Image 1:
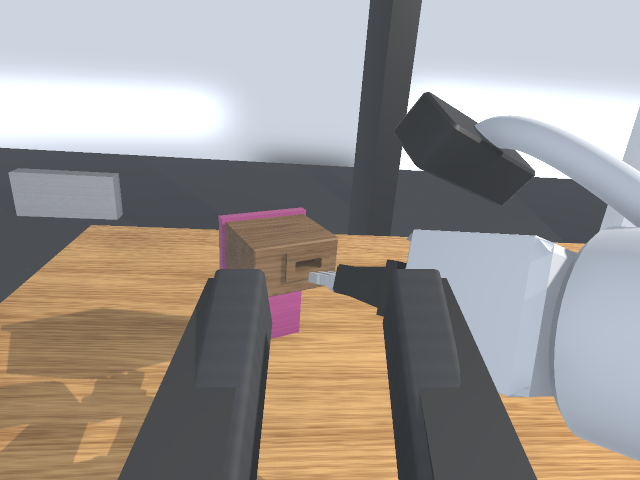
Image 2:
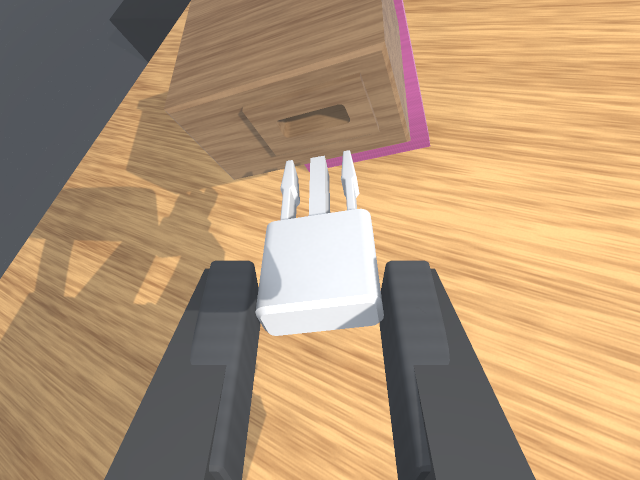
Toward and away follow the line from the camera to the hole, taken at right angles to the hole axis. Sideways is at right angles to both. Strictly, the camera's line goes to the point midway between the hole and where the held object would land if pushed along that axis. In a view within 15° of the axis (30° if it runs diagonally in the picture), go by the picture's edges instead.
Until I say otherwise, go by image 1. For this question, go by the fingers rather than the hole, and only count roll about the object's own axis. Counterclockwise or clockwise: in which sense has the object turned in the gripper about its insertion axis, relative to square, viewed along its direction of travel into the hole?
Counterclockwise
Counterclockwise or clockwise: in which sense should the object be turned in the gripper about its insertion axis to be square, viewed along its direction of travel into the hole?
Clockwise
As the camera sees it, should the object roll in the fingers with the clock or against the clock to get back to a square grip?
with the clock
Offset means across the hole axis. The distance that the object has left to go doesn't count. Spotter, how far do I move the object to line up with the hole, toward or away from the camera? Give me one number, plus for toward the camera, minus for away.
+2.8 mm
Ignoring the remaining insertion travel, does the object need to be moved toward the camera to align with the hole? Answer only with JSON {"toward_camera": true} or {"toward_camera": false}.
{"toward_camera": true}
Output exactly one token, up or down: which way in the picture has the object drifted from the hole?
down
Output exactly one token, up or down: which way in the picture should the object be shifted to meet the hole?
up
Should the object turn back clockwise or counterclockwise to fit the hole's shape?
counterclockwise
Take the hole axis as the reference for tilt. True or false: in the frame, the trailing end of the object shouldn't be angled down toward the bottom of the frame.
False
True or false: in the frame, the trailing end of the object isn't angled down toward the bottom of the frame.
True
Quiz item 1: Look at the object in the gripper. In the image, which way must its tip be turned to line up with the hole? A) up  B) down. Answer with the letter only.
A
